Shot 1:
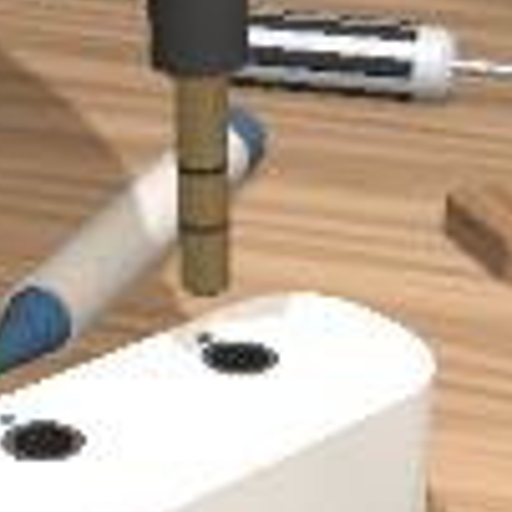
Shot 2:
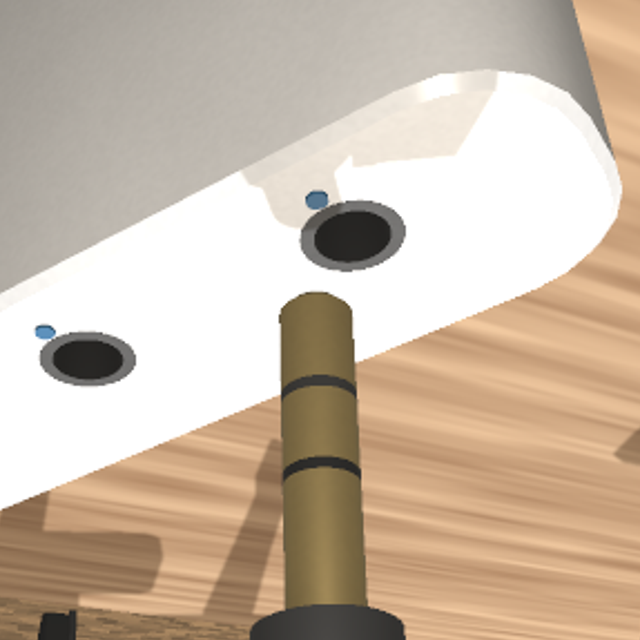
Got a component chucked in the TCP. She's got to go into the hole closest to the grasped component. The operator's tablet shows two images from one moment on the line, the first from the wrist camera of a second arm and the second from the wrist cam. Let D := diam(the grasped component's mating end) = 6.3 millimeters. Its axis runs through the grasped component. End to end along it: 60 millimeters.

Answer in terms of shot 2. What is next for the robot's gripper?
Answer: Tilt the component's rear end 3° right, pivoting on its tip. Move the component 4.0 mm right and 2.1 mm away from the camera. Then push it straight in.
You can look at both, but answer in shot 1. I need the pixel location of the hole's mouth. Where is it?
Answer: (239, 357)
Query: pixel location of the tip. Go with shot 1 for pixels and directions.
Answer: (205, 289)
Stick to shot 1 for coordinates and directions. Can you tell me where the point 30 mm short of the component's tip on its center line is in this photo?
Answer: (199, 60)
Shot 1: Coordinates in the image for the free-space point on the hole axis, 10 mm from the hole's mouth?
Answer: (242, 284)
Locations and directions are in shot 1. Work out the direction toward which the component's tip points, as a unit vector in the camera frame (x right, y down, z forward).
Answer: [0.02, 0.93, 0.36]
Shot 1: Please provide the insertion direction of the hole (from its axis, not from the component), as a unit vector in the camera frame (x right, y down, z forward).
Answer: [-0.03, 0.94, 0.33]
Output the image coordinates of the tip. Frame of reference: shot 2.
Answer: (315, 306)
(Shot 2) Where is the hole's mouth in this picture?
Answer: (352, 237)
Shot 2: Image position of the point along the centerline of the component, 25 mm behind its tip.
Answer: (325, 571)
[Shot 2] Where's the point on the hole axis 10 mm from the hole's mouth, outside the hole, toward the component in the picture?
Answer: (364, 326)
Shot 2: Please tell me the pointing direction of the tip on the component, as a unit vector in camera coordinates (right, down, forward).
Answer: [-0.03, -0.90, 0.44]
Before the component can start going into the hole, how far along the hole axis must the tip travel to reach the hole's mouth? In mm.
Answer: 8.8 mm
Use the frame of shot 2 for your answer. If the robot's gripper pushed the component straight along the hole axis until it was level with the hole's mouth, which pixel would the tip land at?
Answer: (307, 227)
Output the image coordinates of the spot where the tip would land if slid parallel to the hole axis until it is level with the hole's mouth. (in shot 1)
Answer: (203, 353)
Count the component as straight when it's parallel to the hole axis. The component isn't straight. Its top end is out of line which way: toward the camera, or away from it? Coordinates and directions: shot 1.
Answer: toward
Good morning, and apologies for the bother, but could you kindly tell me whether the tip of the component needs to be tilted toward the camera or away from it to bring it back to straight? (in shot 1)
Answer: Toward
